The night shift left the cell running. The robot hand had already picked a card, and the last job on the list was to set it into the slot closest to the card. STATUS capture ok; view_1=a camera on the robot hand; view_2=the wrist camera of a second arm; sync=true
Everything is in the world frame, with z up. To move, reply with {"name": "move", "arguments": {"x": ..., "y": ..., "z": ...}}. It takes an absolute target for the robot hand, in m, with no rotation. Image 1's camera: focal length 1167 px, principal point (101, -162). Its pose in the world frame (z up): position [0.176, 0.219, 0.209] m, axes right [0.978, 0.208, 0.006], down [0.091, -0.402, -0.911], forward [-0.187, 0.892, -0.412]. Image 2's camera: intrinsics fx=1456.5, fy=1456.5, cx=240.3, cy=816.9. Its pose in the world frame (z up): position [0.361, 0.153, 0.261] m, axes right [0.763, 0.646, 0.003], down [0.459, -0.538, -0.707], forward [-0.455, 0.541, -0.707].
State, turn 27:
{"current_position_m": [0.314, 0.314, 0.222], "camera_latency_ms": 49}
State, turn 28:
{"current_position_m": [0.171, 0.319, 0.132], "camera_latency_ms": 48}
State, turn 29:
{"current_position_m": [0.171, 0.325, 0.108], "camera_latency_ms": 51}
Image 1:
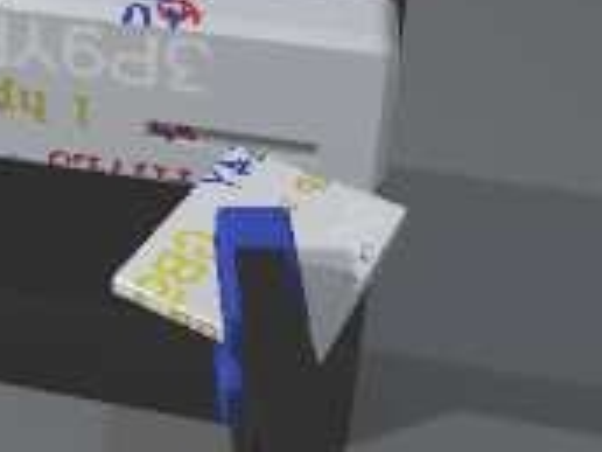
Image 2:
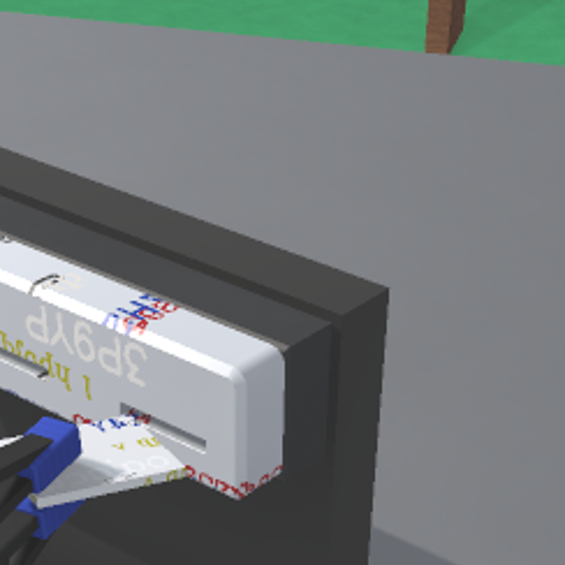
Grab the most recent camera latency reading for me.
51 ms
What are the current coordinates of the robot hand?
[0.171, 0.325, 0.108]
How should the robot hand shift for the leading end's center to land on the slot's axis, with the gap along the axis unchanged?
{"name": "move", "arguments": {"x": 0.158, "y": 0.325, "z": 0.101}}
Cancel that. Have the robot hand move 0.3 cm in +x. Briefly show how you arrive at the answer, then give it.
Now at [0.171, 0.325, 0.108]
Move by [0.003, 0.000, 0.000]
x: 0.171 + 0.003 = 0.174
y: 0.325 + 0.000 = 0.325
z: 0.108 + 0.000 = 0.108
=> {"name": "move", "arguments": {"x": 0.174, "y": 0.325, "z": 0.108}}
